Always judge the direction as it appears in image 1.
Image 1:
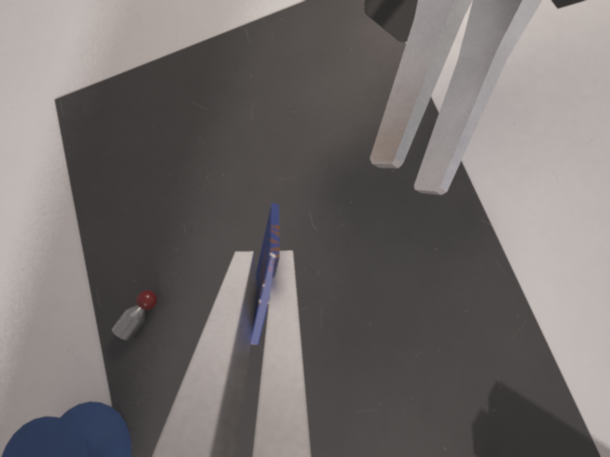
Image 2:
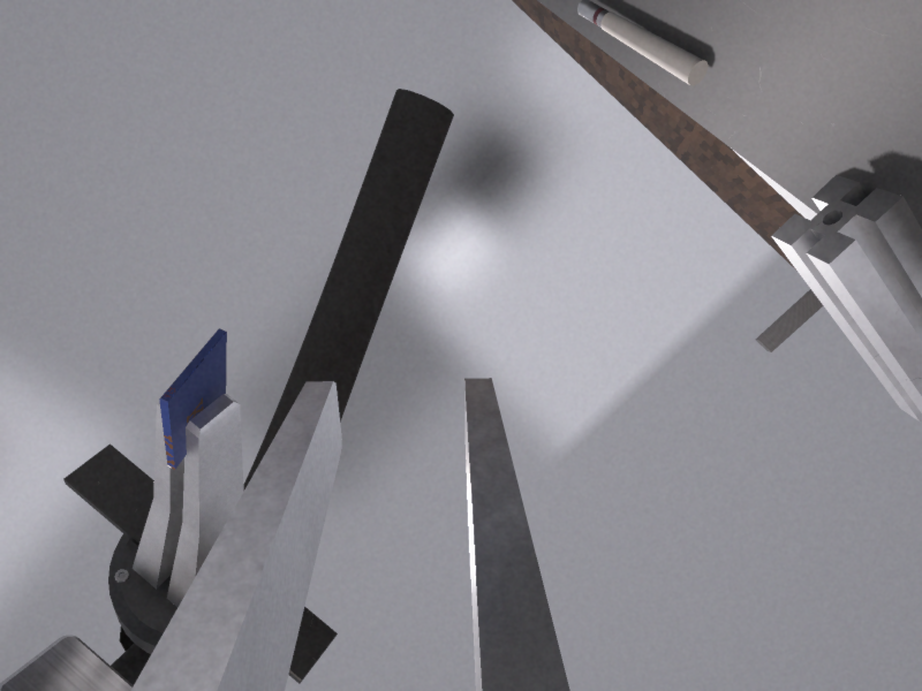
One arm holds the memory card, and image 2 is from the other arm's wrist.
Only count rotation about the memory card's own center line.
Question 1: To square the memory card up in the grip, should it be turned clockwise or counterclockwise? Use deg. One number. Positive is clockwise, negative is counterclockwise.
-14

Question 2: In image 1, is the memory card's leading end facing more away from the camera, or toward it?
away

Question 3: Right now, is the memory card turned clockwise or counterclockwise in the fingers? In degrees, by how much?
clockwise, 14 deg
